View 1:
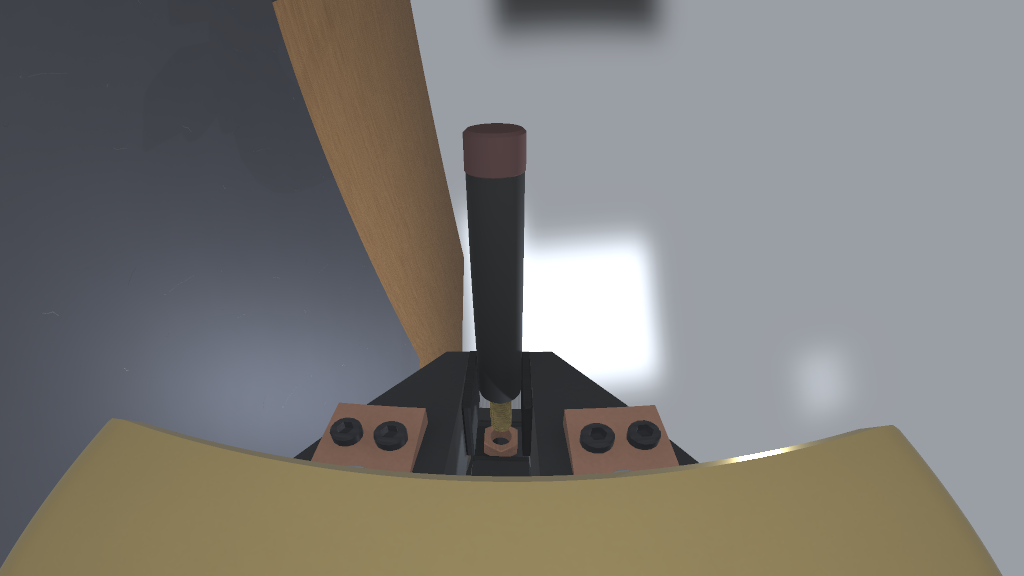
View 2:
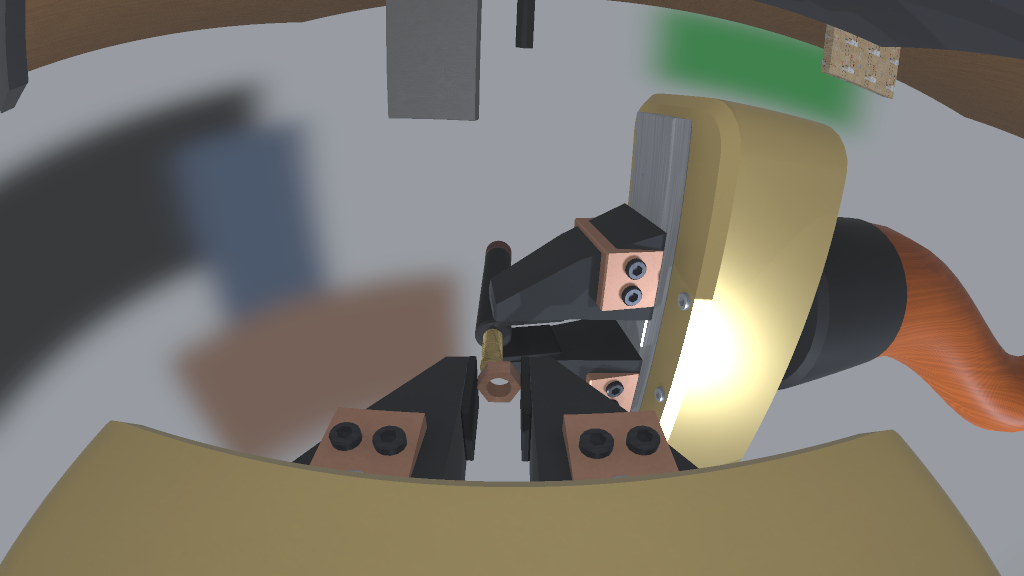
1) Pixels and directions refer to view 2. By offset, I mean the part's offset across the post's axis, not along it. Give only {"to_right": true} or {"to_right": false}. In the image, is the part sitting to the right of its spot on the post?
{"to_right": true}
